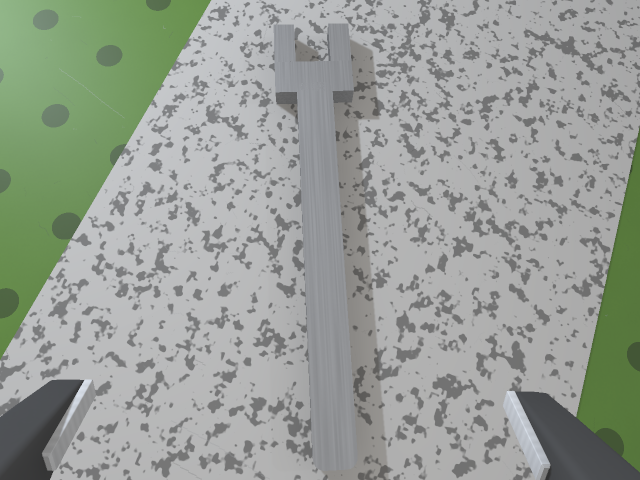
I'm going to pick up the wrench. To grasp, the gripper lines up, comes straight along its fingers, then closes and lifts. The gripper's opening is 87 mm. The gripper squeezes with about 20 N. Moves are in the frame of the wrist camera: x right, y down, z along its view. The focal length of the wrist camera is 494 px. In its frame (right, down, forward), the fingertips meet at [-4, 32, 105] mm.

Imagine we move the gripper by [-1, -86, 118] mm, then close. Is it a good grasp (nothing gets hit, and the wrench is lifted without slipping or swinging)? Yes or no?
Yes

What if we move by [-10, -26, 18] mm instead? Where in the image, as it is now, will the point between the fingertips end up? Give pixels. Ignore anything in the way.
[264, 266]

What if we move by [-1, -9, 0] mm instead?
[295, 350]
